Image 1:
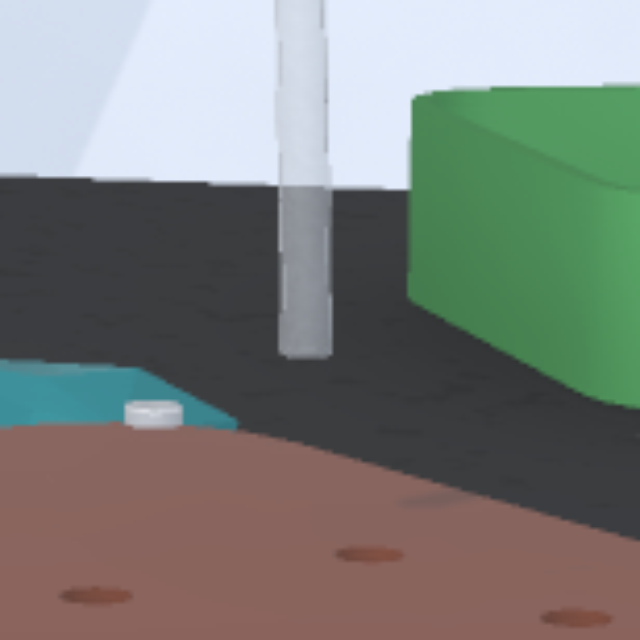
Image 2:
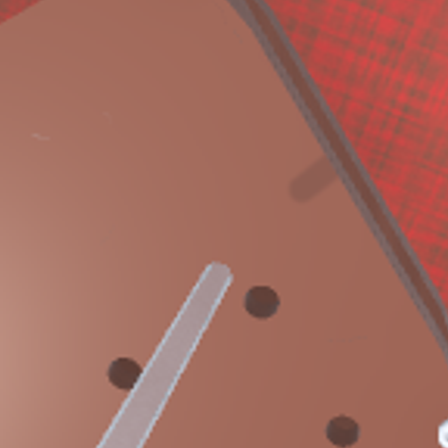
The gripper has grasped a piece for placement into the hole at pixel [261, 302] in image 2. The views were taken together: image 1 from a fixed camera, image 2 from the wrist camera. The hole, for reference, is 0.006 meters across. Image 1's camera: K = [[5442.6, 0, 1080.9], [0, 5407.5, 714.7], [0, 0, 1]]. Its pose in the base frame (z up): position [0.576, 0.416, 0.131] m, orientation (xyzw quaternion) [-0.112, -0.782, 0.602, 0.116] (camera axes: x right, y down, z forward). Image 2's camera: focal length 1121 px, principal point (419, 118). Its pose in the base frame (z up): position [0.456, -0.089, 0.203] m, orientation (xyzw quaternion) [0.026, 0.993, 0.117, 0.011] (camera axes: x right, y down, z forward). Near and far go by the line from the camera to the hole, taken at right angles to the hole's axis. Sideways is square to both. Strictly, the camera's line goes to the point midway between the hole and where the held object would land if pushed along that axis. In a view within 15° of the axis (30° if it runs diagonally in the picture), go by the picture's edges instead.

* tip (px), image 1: (306, 352)
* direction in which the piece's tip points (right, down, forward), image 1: [-0.02, 0.96, 0.27]
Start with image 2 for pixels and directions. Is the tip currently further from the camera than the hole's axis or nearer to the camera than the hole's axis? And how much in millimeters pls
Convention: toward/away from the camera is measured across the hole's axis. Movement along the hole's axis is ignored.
nearer, 8 mm
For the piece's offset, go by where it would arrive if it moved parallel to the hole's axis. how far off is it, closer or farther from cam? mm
closer, 8 mm
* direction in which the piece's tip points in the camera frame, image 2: [0.05, -0.25, 0.97]
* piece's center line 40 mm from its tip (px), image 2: (142, 408)
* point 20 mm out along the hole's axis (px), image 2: (240, 355)
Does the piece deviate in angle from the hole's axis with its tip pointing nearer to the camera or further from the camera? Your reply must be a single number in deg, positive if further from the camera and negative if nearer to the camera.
-1.6
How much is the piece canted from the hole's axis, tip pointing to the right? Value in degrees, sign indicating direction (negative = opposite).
1.1
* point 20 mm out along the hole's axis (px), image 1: (372, 317)
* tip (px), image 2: (217, 275)
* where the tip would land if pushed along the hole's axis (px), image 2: (235, 241)
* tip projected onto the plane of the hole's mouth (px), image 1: (304, 527)
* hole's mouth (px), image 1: (369, 554)
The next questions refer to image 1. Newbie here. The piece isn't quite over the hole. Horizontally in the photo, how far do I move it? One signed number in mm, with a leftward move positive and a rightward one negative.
-5 mm
